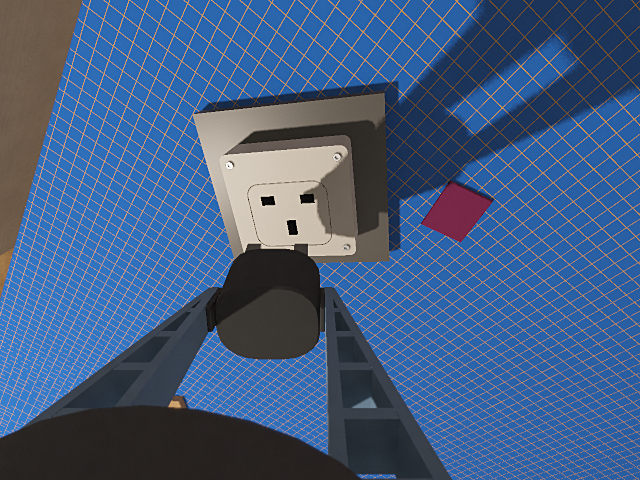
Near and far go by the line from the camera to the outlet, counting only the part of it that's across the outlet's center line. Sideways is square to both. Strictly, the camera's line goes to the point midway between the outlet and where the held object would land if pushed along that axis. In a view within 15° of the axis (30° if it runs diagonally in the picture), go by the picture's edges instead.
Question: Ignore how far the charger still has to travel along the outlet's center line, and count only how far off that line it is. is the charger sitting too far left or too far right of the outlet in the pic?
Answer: too far right

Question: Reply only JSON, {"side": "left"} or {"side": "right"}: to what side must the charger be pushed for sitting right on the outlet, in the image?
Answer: {"side": "left"}

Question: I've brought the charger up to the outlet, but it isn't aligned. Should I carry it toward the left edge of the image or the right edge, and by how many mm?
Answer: The left edge, 5.4 mm

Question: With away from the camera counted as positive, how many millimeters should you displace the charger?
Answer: -8.3 mm

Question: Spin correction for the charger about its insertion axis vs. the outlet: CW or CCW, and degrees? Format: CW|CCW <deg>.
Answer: CCW 7

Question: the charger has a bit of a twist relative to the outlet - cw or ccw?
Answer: cw

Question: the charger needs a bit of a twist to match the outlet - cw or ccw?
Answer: ccw

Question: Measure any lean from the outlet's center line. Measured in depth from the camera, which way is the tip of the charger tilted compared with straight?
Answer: Away from the camera

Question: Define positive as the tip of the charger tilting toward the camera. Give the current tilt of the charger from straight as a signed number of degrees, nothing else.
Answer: -5

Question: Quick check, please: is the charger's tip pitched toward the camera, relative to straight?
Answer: No

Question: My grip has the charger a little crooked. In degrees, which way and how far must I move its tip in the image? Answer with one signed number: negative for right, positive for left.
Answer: -7°

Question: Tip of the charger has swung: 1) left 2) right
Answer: 1
